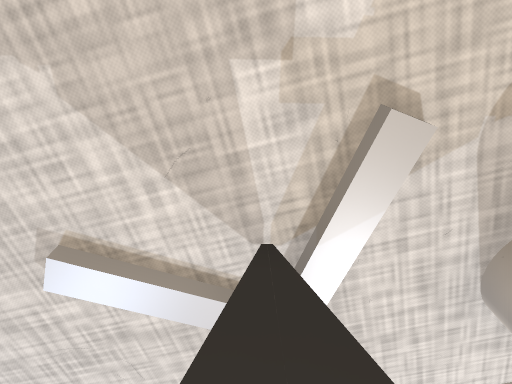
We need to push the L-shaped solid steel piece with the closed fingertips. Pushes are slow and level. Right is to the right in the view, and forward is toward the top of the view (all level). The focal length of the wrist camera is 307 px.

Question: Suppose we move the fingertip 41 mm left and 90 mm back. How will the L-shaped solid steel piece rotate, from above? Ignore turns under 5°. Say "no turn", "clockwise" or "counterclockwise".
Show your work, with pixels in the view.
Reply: The push goes from (266, 253) to (200, 369).
In the view, it goes mostly down.
The center of mass is at (253, 270).
The push's line passes through the center of mass.
Pushing down, through the center of mass, slides it with almost no turn.
Answer: no turn

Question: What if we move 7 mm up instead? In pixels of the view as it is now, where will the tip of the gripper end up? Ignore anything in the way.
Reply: (267, 261)

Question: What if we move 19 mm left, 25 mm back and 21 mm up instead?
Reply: (228, 321)
